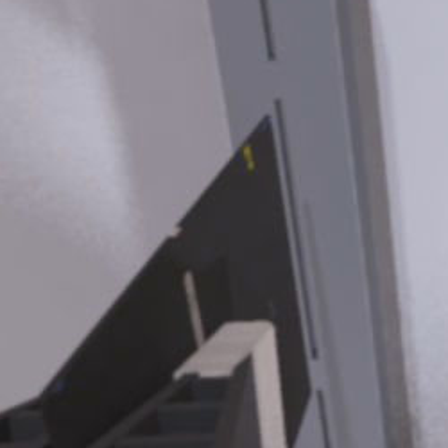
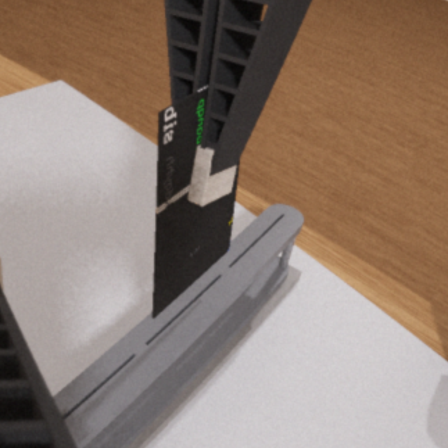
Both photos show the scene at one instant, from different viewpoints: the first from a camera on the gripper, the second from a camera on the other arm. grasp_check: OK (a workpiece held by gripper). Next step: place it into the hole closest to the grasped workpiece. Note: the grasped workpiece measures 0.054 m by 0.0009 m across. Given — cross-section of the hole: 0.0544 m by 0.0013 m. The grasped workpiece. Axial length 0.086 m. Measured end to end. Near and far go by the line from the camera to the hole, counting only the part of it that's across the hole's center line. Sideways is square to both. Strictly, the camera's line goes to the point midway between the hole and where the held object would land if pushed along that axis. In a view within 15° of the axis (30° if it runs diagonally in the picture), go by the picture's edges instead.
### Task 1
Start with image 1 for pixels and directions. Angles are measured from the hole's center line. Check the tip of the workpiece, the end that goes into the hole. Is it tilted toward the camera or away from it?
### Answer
Toward the camera
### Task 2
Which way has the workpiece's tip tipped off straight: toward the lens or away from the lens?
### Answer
Toward the lens, by 2°.
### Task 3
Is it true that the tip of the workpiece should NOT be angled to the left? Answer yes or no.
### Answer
no
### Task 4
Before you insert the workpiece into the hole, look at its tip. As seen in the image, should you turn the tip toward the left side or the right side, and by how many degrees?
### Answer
The left side, 4 degrees
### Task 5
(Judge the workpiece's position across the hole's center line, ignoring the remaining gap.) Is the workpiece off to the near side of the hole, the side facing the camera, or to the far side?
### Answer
near
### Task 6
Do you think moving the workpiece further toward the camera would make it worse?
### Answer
Yes
